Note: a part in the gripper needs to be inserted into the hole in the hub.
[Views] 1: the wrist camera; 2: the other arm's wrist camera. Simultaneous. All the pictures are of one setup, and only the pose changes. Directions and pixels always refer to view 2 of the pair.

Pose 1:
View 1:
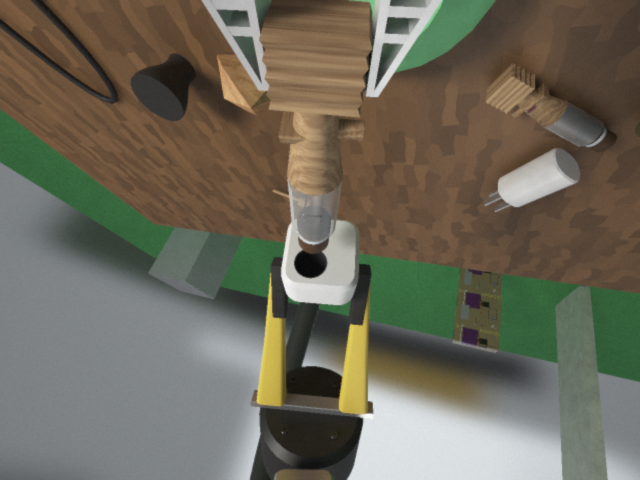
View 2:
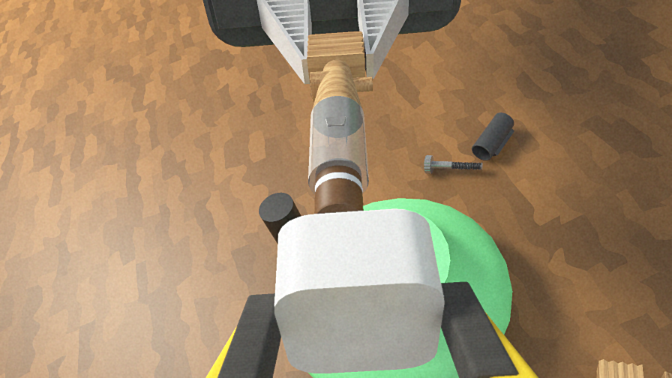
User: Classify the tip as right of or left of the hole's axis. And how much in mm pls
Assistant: Right, 1.2 mm
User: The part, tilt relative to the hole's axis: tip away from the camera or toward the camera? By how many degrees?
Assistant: 0°
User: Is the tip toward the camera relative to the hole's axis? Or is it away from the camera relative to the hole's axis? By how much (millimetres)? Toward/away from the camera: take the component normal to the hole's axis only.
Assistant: Away, 5.6 mm
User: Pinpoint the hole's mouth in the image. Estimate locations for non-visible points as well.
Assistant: [335, 240]
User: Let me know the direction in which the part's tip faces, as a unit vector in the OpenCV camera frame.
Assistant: [0.00, 0.72, -0.69]

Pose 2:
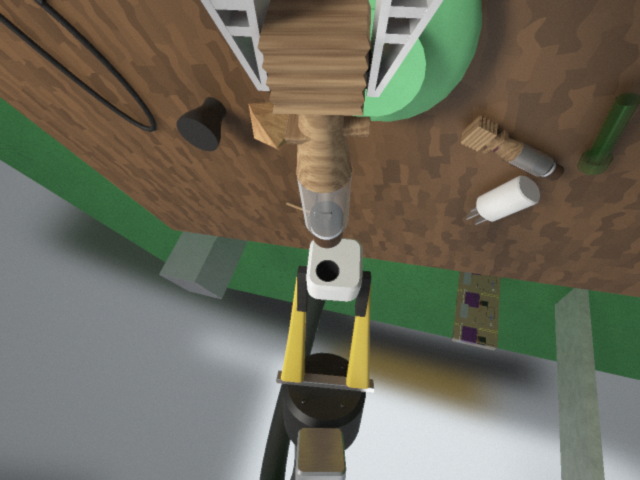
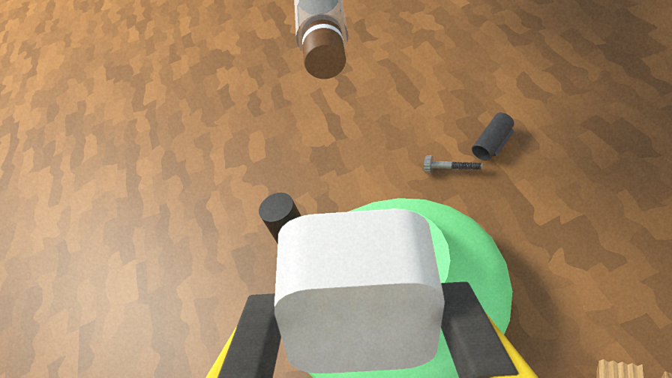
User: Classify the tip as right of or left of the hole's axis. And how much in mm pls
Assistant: Left, 1.3 mm
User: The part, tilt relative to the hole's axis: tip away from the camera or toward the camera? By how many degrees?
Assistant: Away, 2°
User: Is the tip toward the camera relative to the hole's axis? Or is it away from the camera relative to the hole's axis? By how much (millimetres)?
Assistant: Toward, 10.4 mm
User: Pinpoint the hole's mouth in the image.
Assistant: [335, 240]
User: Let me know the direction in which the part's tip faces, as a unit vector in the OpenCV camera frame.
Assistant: [0.07, 0.74, -0.66]
